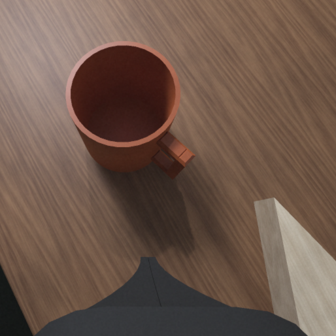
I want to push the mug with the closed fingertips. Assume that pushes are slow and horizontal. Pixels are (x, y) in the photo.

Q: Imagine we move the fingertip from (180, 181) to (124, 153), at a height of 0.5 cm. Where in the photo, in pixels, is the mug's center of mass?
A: (128, 123)

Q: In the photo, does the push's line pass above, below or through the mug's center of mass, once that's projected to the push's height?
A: Below it

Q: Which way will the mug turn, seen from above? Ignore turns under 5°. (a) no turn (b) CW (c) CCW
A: b
